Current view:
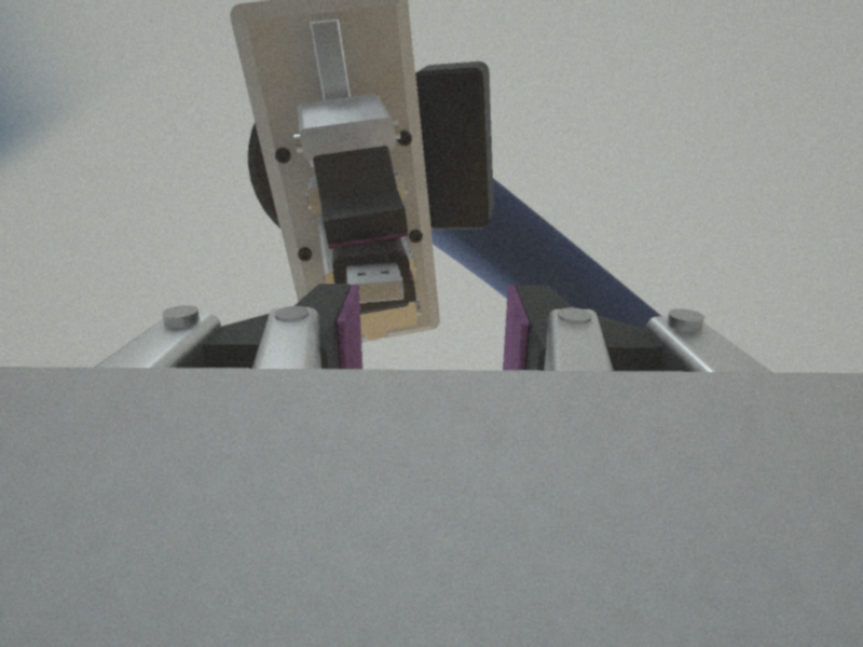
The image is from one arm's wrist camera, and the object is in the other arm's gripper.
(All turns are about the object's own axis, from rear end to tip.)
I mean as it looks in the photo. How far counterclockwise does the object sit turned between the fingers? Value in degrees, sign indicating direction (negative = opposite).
-5
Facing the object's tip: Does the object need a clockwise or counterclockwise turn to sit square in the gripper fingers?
counterclockwise
